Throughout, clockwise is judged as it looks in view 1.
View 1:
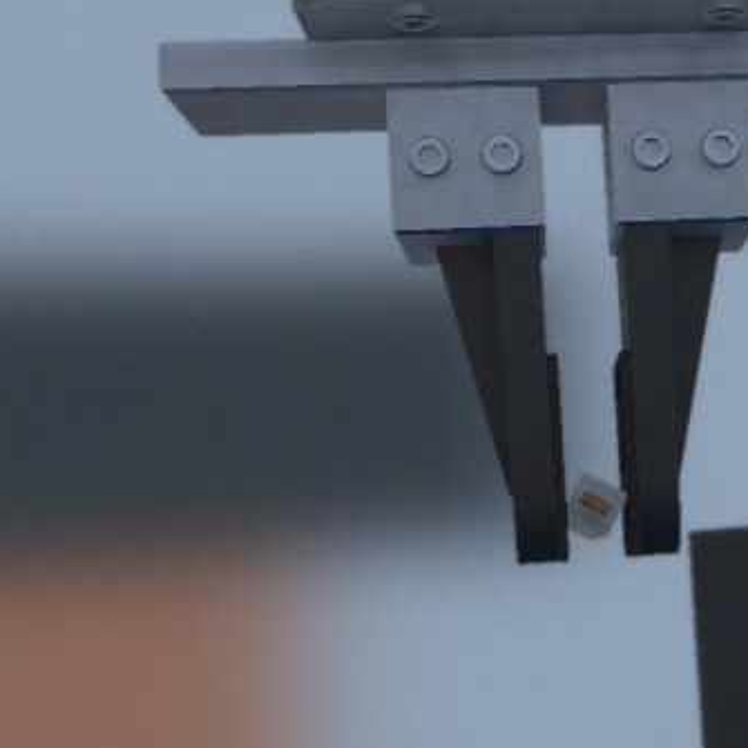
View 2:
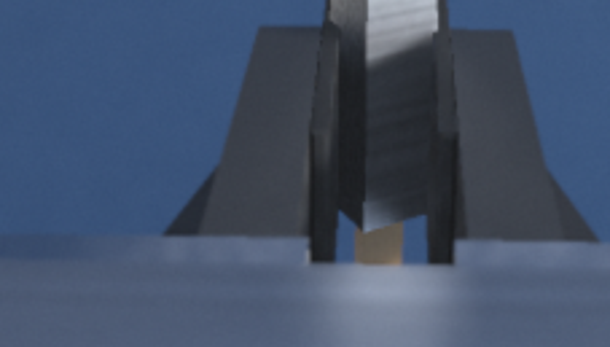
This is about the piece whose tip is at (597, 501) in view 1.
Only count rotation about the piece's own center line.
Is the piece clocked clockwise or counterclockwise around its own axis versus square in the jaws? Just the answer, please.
clockwise

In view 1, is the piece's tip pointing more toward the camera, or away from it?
toward
